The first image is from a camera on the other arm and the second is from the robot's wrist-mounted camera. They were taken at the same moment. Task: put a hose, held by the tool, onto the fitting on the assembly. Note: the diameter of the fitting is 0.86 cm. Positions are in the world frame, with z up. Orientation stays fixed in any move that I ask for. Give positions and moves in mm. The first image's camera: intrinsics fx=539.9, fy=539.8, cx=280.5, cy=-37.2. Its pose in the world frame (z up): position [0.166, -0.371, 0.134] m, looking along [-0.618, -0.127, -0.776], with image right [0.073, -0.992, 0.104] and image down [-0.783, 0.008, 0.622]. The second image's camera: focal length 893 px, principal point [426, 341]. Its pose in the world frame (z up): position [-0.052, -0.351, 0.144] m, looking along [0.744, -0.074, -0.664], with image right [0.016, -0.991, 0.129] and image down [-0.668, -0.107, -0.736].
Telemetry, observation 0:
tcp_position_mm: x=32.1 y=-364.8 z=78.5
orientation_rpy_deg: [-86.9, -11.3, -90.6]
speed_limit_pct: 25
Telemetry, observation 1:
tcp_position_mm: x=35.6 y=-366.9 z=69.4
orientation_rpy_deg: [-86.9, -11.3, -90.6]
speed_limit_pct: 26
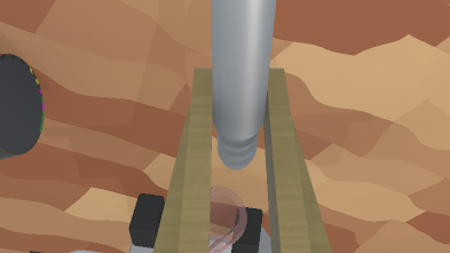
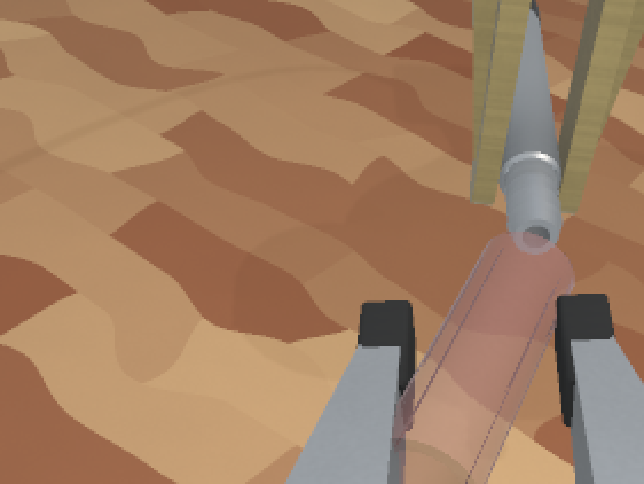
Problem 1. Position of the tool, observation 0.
x=32.1 y=-364.8 z=78.5

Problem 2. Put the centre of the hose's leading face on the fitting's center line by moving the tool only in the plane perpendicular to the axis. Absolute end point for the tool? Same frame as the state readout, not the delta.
x=35.9 y=-370.2 z=63.4
